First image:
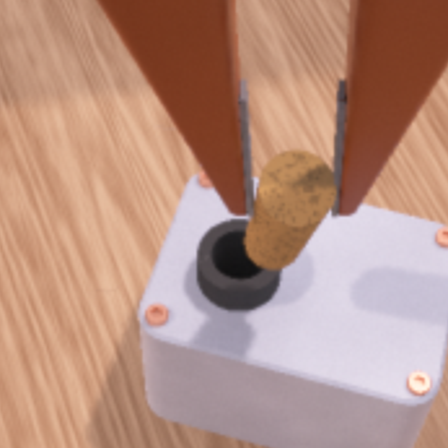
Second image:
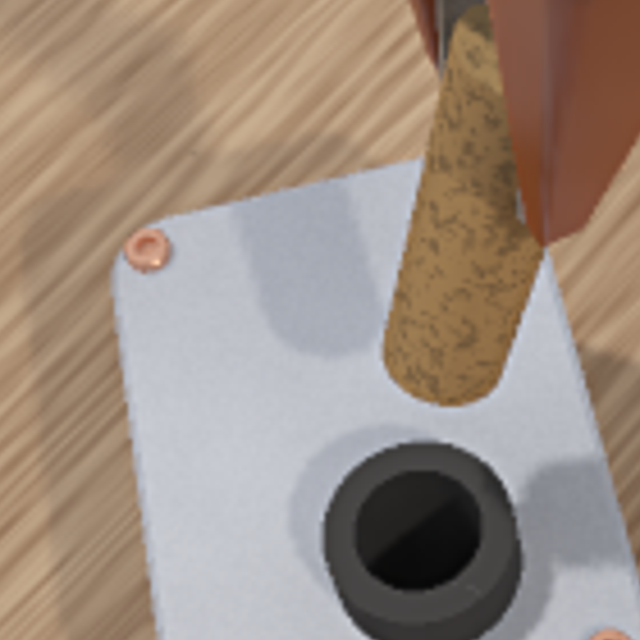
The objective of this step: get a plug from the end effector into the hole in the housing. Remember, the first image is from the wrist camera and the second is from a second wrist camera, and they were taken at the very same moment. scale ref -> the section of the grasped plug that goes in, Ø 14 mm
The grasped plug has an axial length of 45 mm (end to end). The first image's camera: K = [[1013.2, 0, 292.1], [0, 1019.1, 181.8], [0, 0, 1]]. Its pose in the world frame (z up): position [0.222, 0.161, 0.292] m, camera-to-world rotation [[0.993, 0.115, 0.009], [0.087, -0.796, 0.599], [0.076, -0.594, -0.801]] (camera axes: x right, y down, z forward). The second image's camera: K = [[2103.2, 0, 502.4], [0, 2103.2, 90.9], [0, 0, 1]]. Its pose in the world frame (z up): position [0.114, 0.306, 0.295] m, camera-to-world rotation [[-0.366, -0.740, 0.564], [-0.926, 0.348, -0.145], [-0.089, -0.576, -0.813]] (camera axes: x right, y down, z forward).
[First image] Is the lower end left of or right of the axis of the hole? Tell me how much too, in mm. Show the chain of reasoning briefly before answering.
Lower end at (273, 241), hole at (240, 254)
Gap along the axis ≈ 20.4 mm
Pushed straight in, it lands at (268, 287)
Its miss has a component of 31.1 px right
Scale that way ≈ 4.03 px/mm
Offset = 31.1 / 4.03 = 7.7 mm
Final answer: Right, 7.7 mm
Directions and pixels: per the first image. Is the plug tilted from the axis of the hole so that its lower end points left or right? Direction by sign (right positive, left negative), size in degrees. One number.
-4
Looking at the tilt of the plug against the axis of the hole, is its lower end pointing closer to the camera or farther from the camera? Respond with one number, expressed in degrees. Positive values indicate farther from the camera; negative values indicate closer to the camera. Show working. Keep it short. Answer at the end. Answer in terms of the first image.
Lower end at (273, 241)
30 mm back along its center line: (288, 208)
If it were straight, that would be at (282, 161)
The difference has a component of 40.6 px closer to the camera
At about 3.96 px/mm, that's 40.6 / 3.96 = 10.3 mm
Its top leans asin(10.3 / 30) = 20° that way, so its lower end points farther from the camera
Final answer: +20
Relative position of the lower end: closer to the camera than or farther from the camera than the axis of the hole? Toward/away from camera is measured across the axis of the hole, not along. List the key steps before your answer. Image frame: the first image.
The first image: lower end at (273, 241), hole at (240, 254)
The second image: lower end at (442, 357), hole at (418, 529)
Let g be the gap along the axis, d the offset away from the first image's camera, and s the offset to the right in the first image
s ≈ 7.7 mm
In the first image it looks 3.4 mm out along the axis: 0.54 g + 0.84 d - 0.02 s = 3.4
In the second image it looks 7.7 mm across the axis (right is positive): -0.99 d - 0.12 s = 7.7
Solving: g = 20.1 mm, d = -8.7 mm
Final answer: Closer
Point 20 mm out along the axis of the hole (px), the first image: (243, 208)
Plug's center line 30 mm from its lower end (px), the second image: (499, 161)
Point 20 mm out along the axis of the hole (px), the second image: (394, 451)
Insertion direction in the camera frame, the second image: [0.09, 0.58, 0.81]
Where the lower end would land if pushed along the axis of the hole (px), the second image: (462, 441)
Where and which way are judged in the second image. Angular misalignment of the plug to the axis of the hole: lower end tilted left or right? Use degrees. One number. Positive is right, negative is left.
-19
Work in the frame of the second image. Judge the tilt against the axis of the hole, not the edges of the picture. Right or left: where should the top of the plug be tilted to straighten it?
left
